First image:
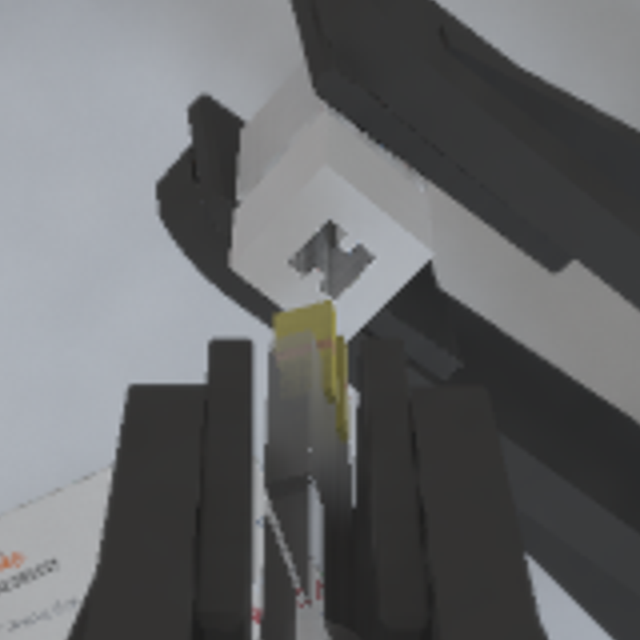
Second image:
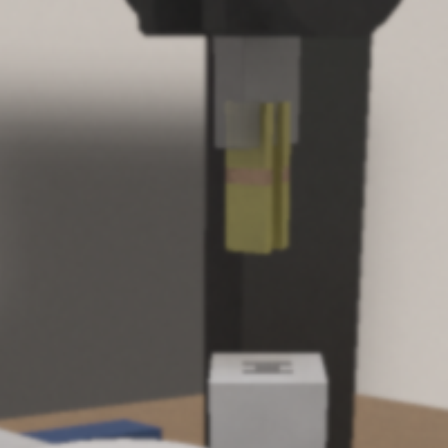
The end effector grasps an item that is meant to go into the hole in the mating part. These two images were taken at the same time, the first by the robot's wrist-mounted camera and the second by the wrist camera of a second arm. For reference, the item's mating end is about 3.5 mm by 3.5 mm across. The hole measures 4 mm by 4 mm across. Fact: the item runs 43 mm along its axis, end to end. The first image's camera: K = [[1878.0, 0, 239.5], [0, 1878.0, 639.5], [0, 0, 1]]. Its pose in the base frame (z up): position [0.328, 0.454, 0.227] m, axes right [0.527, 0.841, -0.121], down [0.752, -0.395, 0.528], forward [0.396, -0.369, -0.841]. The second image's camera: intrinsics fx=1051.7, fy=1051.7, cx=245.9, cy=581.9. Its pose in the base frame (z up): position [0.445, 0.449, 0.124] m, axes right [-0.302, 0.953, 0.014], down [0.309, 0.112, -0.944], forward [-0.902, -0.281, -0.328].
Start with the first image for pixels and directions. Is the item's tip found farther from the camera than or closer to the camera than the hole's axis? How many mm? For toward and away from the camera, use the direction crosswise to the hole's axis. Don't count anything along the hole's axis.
0.0 mm

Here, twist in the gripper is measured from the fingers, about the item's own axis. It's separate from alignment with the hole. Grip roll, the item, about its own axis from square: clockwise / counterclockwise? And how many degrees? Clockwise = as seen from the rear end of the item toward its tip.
Counterclockwise, 17.6 degrees

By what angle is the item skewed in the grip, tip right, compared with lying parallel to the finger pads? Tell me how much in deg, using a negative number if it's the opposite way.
0.9

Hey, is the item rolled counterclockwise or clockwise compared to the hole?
Clockwise

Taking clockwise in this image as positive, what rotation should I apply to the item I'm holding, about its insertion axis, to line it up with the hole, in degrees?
-32.3°

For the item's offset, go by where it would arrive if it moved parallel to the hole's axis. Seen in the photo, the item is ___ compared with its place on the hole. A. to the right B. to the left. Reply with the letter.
B

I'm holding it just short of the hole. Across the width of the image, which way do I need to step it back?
To the right.

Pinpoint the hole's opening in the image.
[331, 260]

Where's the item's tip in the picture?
[311, 330]

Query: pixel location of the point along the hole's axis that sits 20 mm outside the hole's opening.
[333, 421]

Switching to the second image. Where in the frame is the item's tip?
[257, 248]

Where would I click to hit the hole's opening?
[267, 367]

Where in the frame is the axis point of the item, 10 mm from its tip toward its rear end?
[258, 111]

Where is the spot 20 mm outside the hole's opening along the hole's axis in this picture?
[269, 102]

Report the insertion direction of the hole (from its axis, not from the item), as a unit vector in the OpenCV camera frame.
[0.00, 0.90, 0.45]

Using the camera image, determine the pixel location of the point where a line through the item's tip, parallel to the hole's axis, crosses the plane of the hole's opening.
[257, 364]

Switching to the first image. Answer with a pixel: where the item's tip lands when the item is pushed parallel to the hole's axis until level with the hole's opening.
[311, 261]
